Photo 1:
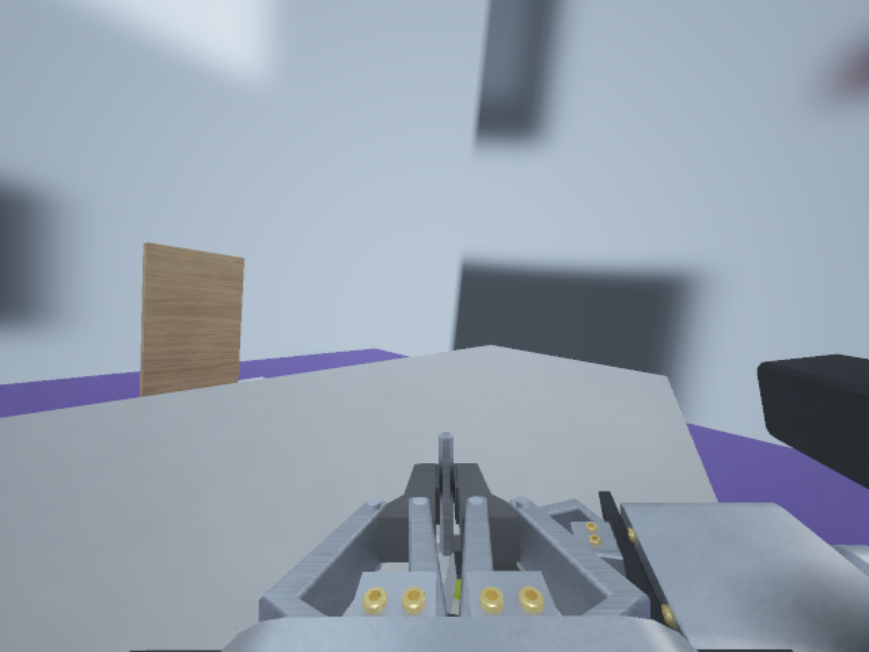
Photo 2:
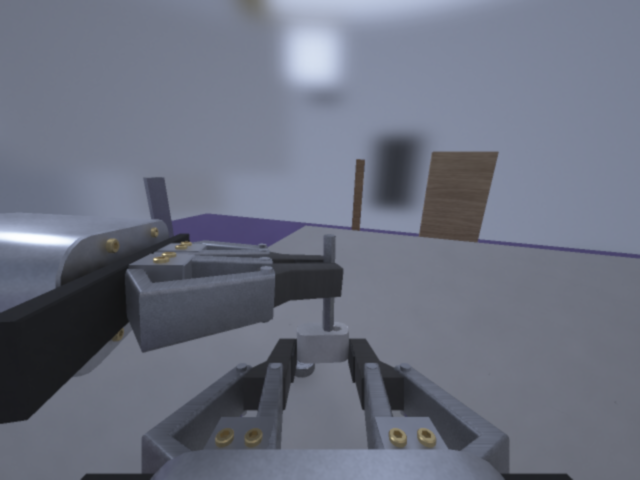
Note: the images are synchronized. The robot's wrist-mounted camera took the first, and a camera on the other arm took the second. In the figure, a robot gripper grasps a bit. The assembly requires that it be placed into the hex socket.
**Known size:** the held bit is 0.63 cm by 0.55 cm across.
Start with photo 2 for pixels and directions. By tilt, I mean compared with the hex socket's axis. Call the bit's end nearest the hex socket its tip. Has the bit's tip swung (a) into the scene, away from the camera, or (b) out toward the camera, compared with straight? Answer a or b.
a

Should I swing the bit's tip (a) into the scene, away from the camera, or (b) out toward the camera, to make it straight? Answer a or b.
b

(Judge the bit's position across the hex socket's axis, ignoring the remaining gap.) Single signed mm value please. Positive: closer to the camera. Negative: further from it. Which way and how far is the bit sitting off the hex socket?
7.4

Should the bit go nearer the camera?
No

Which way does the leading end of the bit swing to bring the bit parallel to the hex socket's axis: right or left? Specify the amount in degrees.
right, 1°

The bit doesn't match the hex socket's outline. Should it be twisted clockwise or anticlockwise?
clockwise

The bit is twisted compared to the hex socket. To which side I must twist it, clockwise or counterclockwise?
Clockwise
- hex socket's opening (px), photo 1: (435, 547)
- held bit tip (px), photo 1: (446, 551)
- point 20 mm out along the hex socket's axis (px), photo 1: (429, 505)
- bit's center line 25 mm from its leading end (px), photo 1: (446, 497)
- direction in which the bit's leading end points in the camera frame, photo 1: [0.01, 1.00, 0.06]
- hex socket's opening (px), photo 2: (335, 328)
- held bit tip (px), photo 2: (328, 329)
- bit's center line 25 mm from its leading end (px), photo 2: (328, 286)
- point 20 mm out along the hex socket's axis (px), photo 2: (335, 294)
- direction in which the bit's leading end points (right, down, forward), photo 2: [-0.01, 0.98, 0.18]
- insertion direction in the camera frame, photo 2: [0.00, 1.00, 0.06]
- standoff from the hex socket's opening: 2.6 mm
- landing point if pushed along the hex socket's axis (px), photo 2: (328, 333)
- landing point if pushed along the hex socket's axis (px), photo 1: (447, 557)
